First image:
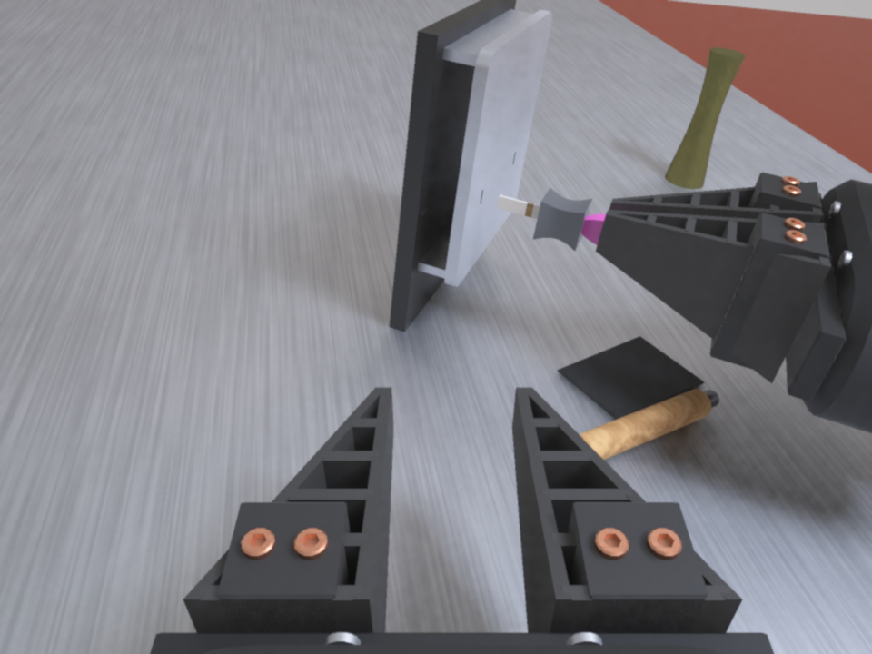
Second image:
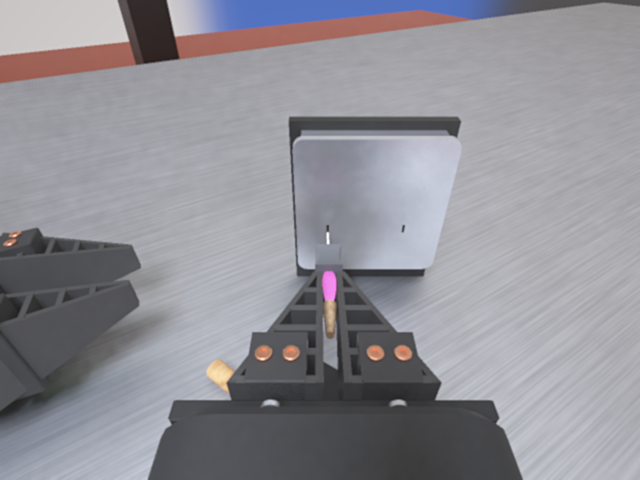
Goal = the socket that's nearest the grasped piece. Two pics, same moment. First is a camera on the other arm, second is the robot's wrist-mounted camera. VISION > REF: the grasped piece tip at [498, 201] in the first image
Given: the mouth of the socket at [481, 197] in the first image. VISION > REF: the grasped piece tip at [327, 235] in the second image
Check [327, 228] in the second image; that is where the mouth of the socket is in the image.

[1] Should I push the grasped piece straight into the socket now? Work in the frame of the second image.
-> Yes. It's lined up and straight, so slide it straight in.
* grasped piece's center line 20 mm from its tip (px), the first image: [558, 217]
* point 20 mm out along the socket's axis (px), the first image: [541, 213]
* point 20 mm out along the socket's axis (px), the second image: [328, 254]
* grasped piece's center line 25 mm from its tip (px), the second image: [328, 270]
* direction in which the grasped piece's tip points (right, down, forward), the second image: [0.00, -0.63, 0.78]
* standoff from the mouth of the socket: 5.6 mm
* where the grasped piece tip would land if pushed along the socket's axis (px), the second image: [327, 228]
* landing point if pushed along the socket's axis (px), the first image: [481, 197]
